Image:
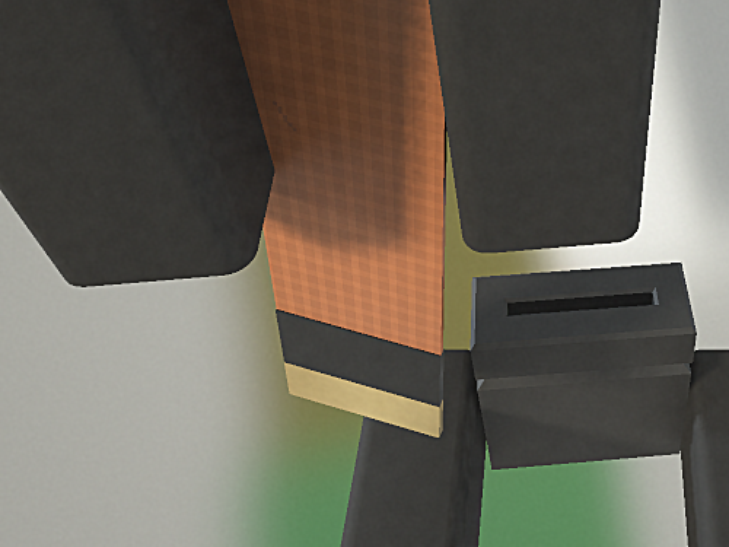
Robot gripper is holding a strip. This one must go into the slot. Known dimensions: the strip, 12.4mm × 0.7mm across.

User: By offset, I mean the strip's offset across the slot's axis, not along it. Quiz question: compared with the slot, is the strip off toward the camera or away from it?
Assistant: Toward it
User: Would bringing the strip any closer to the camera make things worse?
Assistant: Yes
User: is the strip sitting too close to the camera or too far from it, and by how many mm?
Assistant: too close to the camera, 6.7 mm
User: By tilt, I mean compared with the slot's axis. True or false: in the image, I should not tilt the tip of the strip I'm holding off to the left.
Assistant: True
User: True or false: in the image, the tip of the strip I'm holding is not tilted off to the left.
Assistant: False
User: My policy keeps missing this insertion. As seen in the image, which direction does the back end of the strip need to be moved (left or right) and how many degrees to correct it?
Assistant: Left, 8 degrees
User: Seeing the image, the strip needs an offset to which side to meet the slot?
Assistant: The right
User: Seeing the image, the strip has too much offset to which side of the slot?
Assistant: The left
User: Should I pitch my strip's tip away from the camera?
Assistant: Yes.
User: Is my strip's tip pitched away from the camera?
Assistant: No.
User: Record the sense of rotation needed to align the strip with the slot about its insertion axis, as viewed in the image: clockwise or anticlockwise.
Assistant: anticlockwise
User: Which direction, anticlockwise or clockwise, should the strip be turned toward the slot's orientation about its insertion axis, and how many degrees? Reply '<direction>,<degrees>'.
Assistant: anticlockwise,19
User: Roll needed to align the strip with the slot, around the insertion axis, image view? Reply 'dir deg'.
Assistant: ccw 19
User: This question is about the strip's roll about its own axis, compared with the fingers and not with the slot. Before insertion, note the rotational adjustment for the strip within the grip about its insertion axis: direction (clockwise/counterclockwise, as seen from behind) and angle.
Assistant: Counterclockwise, 20°
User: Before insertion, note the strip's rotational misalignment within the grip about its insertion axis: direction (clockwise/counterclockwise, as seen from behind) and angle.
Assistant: Clockwise, 20°
